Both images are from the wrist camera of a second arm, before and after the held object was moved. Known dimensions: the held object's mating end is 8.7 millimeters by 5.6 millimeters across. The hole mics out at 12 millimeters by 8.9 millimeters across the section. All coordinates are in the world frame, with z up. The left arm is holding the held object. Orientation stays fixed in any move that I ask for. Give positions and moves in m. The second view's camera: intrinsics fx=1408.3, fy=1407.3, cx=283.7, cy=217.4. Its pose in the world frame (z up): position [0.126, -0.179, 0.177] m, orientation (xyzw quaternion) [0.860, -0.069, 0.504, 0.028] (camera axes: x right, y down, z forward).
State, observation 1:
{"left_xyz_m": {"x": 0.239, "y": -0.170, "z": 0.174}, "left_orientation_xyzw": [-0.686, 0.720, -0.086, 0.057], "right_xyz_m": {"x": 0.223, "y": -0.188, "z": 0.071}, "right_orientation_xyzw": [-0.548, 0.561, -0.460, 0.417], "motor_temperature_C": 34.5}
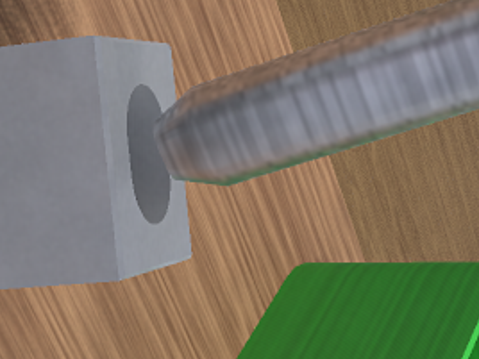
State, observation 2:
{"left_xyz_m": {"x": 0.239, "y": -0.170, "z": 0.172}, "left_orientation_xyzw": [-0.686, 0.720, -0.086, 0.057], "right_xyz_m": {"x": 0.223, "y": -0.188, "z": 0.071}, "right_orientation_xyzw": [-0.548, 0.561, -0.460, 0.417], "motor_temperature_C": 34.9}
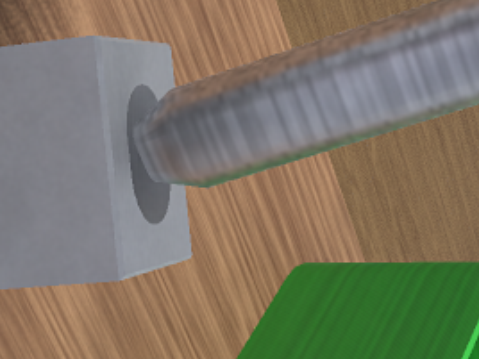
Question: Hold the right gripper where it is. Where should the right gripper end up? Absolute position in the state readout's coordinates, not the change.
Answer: {"x": 0.223, "y": -0.188, "z": 0.071}
